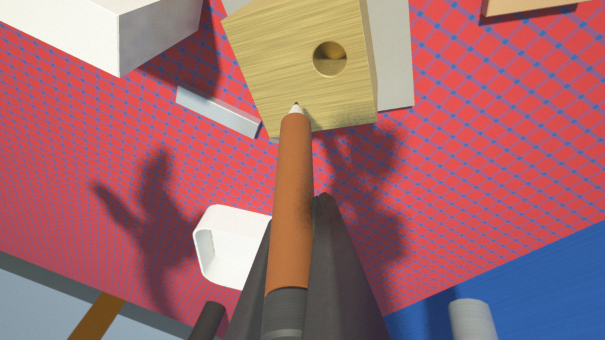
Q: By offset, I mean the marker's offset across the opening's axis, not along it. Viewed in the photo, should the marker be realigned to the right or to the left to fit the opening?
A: Right
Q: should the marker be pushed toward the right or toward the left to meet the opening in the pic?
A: toward the right
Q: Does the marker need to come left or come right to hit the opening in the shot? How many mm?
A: Right, 7 mm
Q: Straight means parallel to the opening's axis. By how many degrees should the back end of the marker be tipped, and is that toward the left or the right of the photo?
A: 11°, toward the left.
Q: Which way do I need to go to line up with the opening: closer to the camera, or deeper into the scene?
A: Closer to the camera.
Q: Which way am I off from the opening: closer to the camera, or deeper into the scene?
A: Deeper into the scene.
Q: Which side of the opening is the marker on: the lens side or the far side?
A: the far side
